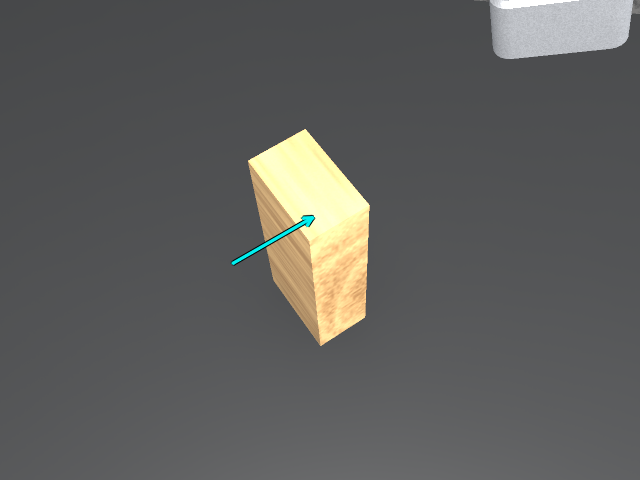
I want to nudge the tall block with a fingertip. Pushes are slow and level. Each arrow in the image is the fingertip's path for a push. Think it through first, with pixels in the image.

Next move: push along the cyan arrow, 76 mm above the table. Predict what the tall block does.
Center of mass: [313, 248]
Path: [233, 263] to [312, 217]
The push is 76 mm up, and the edge of the base is 12 mm past the center of mass.
Tipping takes table friction over about 0.2, and most tables have more.
Answer: It starts to tip over.
